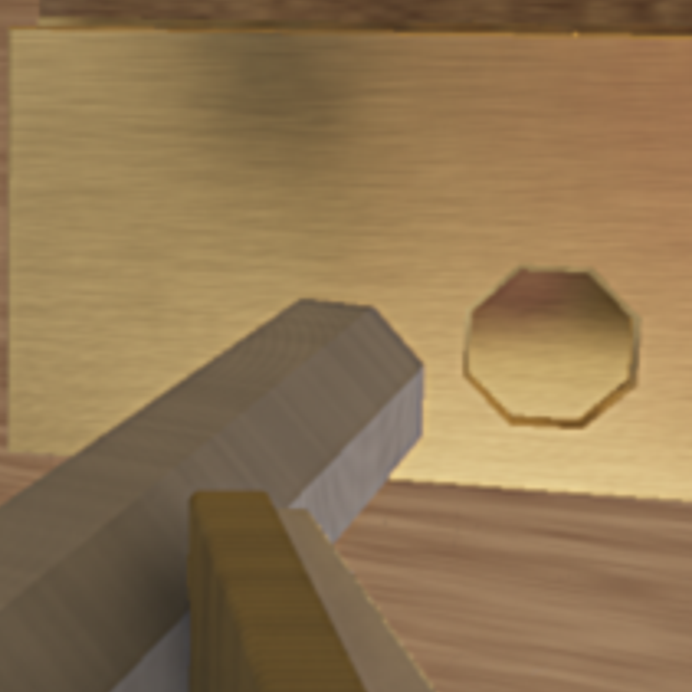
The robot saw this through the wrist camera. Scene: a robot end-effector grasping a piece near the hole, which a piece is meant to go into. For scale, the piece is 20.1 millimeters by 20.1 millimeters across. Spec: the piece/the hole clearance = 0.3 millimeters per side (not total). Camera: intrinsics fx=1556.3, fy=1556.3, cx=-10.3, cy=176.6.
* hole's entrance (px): [550, 347]
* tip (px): [334, 388]
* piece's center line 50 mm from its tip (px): [162, 543]
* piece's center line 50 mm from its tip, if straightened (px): [331, 563]
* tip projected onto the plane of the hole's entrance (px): [335, 305]
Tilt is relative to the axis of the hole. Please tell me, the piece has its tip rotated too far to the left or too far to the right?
Too far to the right.
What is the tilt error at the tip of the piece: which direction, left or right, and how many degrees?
Right, 16°
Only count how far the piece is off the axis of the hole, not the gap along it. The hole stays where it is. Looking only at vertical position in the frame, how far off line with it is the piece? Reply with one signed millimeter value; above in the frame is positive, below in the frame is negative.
+4.3 mm
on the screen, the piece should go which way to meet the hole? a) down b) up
a
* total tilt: 16°
